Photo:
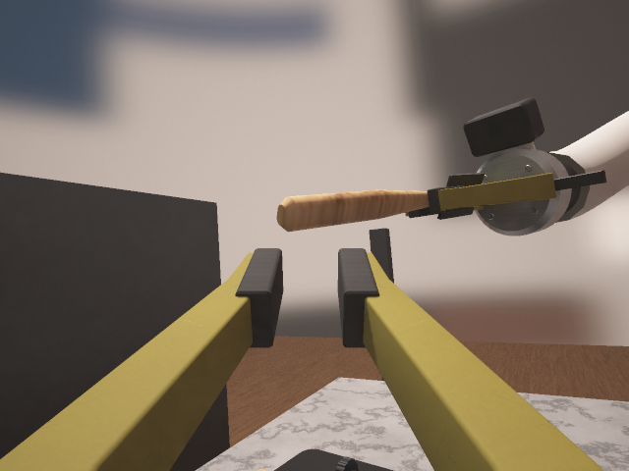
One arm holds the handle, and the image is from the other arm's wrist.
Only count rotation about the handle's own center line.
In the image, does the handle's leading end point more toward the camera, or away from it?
toward

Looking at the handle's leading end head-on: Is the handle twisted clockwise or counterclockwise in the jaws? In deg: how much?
clockwise, 28°

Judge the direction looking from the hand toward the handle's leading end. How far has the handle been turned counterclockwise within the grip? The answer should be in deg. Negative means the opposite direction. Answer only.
28
